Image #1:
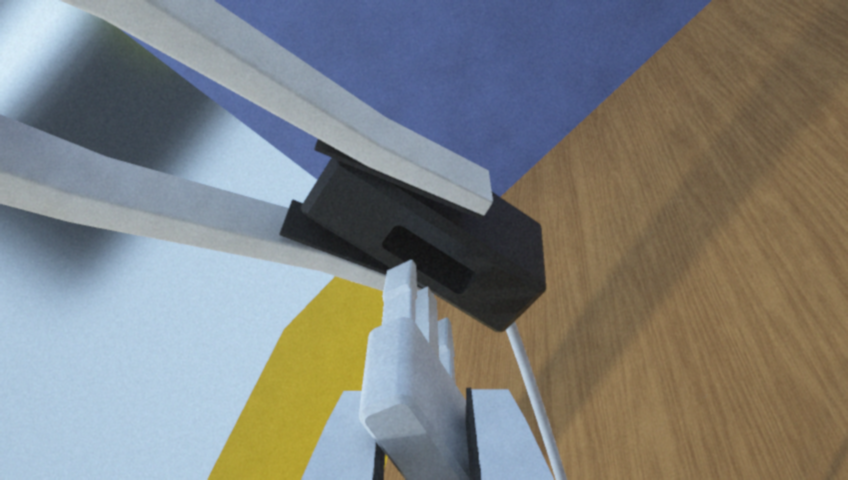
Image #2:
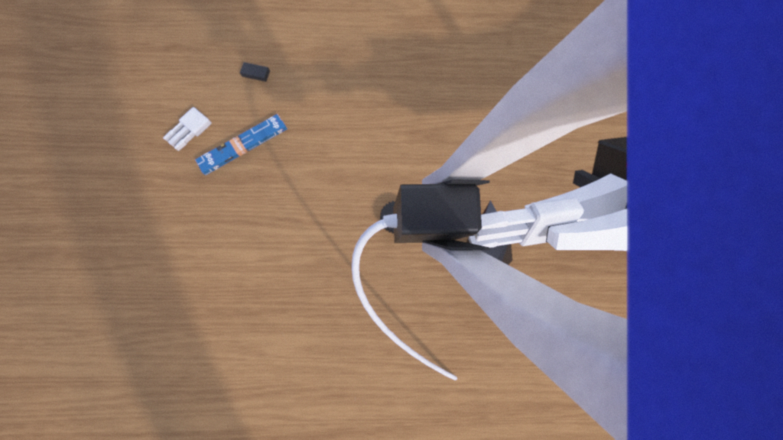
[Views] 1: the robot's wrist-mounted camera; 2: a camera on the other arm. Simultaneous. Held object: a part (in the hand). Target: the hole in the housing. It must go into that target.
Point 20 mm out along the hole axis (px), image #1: (418, 314)
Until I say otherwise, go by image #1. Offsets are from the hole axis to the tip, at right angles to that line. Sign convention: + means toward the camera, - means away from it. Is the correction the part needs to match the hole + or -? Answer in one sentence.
The correction is +.
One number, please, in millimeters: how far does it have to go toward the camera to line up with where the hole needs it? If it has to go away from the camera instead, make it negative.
+6 mm
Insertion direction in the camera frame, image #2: [-1.00, 0.02, -0.03]
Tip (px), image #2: (475, 233)
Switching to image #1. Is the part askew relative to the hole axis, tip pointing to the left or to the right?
Left
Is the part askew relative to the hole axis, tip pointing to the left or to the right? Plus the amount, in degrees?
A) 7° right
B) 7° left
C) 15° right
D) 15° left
B
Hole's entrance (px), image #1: (429, 260)
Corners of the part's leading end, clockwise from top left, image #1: (386, 271), (412, 259), (451, 323), (427, 334)
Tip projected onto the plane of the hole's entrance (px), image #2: (461, 233)
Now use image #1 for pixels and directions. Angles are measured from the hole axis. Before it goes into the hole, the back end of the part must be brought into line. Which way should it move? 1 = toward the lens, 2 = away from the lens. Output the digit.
2
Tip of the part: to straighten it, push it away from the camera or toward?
Toward
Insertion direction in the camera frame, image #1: [0.12, -0.52, 0.85]
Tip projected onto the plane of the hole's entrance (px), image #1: (423, 282)
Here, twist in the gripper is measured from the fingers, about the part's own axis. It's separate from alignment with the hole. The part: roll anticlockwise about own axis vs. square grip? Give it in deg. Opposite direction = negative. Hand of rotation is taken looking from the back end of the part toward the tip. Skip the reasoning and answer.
27
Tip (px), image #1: (419, 298)
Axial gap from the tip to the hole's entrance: 6 mm
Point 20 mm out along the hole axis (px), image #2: (504, 219)
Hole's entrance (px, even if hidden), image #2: (461, 219)
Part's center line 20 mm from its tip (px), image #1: (419, 352)
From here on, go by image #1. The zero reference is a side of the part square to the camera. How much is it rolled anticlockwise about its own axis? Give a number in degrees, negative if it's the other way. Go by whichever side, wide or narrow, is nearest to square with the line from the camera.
28
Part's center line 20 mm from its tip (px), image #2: (515, 227)
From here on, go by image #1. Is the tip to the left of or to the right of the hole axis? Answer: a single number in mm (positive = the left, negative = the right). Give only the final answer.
0
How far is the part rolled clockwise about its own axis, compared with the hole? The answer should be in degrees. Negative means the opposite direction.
28
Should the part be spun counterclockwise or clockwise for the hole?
Counterclockwise
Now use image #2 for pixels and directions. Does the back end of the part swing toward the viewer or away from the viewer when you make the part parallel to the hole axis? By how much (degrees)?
5° toward
